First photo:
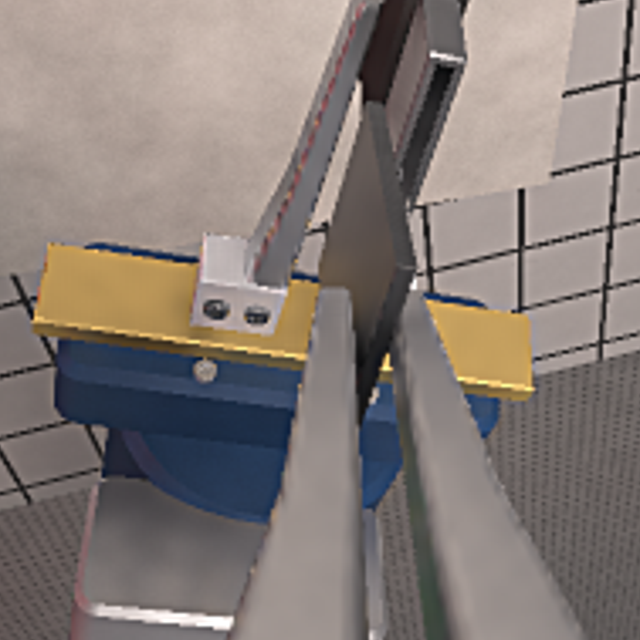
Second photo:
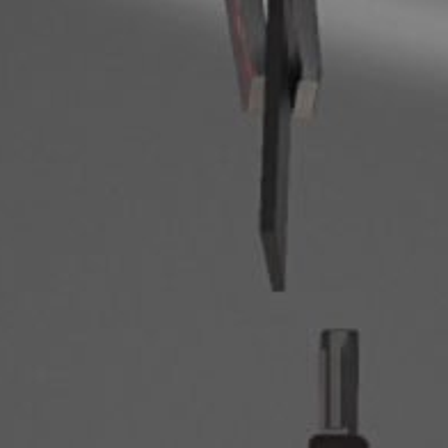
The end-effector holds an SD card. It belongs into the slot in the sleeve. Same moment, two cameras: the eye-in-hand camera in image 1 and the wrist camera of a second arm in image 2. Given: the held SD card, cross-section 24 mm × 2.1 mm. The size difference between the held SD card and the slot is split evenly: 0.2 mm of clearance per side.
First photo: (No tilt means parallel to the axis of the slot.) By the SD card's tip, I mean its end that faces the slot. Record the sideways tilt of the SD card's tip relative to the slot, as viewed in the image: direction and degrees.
Left, 4°
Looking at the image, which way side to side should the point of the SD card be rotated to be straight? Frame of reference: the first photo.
Right
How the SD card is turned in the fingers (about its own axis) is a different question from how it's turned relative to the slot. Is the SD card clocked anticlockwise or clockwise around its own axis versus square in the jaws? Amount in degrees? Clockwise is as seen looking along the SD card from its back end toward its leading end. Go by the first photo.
Clockwise, 13 degrees
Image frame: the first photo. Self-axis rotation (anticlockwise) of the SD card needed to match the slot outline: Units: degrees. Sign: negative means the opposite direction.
+2
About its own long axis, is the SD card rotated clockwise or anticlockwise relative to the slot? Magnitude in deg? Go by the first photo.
Clockwise, 2 degrees
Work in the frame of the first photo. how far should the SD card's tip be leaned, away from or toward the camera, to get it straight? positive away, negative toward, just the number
-8°
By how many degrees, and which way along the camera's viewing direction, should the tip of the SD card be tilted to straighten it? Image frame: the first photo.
8° toward the camera
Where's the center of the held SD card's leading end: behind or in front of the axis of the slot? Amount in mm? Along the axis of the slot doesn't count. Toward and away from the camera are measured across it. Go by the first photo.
In front, 2 mm
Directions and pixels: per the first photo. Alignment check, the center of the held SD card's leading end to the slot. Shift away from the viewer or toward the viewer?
Away
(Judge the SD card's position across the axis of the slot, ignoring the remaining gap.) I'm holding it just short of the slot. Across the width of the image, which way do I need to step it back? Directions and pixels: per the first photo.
To the right.
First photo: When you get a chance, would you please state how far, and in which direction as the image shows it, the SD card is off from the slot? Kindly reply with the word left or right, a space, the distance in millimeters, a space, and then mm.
left 9 mm
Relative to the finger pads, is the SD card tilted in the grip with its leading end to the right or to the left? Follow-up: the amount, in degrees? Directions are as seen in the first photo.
Left, 4 degrees
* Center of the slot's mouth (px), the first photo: (418, 142)
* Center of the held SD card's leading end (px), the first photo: (348, 187)
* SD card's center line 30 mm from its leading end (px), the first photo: (372, 348)
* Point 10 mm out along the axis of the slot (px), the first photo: (423, 194)
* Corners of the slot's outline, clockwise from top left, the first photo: (435, 64), (455, 67), (403, 212), (386, 210)
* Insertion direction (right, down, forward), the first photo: [-0.01, -0.73, 0.69]
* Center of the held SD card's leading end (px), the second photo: (273, 265)
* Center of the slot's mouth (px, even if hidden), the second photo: (336, 340)
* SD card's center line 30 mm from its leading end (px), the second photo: (280, 62)
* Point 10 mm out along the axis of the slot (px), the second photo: (336, 270)
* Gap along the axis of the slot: 11 mm
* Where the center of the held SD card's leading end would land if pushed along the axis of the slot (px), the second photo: (273, 340)
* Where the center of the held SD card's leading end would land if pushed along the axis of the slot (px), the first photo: (347, 132)
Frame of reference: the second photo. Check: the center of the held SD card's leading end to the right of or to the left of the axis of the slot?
Left
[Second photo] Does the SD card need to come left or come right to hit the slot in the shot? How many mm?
Right, 9 mm
